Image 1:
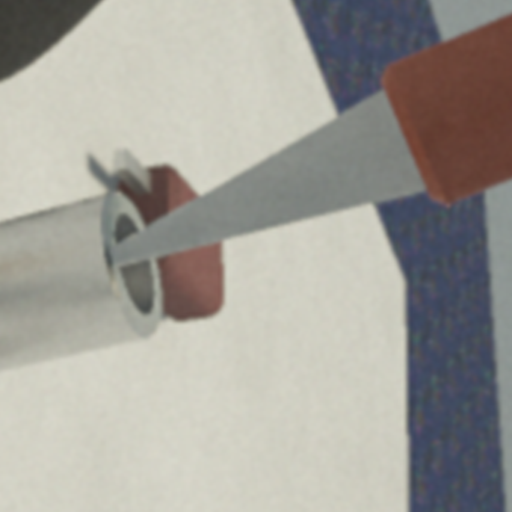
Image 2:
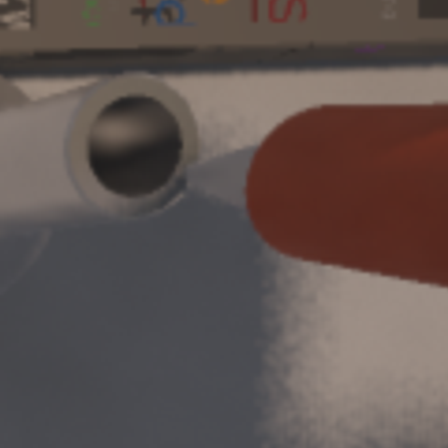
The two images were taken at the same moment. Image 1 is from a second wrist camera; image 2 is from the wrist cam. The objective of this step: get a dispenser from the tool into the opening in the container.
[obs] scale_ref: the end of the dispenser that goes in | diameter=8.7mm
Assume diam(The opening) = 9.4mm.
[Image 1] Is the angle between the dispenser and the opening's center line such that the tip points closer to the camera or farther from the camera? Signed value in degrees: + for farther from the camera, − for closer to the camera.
-5
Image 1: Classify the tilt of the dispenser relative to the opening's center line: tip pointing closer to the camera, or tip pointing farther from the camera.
Closer
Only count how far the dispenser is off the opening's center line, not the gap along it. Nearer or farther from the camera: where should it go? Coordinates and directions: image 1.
farther
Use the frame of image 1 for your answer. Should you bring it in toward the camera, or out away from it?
Out away from it
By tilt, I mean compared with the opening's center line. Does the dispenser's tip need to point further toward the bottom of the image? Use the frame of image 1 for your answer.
No
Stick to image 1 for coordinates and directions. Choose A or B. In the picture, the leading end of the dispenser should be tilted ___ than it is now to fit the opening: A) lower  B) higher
B
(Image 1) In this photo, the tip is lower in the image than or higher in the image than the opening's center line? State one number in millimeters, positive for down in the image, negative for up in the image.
-1
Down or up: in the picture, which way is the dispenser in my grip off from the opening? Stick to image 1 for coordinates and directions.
up
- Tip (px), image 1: (114, 257)
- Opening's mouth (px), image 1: (135, 263)
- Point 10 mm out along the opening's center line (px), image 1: (243, 237)
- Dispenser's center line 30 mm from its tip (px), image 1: (461, 117)
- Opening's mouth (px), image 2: (134, 146)
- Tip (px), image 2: (193, 172)
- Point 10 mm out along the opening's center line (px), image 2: (188, 135)
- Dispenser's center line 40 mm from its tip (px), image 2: (409, 191)
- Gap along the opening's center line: 0 mm
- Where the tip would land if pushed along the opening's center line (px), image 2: (191, 172)
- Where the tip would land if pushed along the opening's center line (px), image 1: (111, 258)
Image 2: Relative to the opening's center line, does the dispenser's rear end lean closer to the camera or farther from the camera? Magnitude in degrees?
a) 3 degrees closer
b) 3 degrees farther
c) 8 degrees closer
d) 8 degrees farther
c
